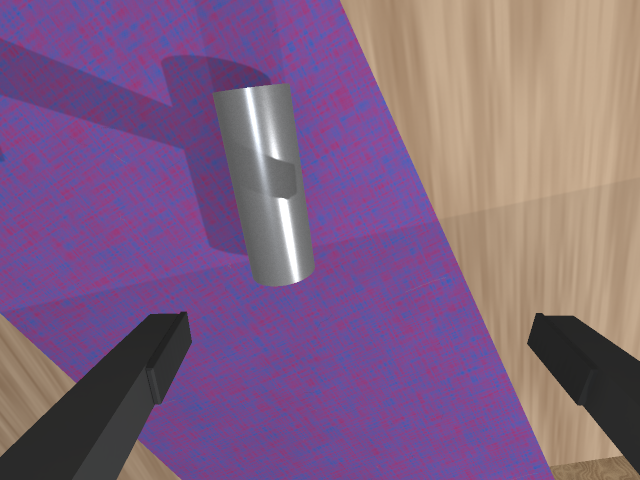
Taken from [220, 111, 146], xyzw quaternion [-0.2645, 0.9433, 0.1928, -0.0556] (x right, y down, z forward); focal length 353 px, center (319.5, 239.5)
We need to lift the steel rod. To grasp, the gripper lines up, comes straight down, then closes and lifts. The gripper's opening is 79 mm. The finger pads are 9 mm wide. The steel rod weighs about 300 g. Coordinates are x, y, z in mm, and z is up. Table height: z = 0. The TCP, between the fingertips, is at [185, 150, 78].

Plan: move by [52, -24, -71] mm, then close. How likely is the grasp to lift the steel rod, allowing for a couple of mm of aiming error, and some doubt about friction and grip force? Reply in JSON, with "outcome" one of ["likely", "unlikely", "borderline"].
{"outcome": "likely"}

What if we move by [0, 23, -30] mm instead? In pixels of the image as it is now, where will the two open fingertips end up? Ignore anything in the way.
[193, 319] and [431, 320]

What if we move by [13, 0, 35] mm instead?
[11, 448] and [604, 449]

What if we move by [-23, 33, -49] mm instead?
[250, 333] and [446, 333]

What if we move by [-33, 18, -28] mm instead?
[286, 353] and [518, 354]

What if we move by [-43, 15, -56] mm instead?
[315, 313] and [505, 314]

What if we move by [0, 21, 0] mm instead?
[158, 386] and [471, 387]
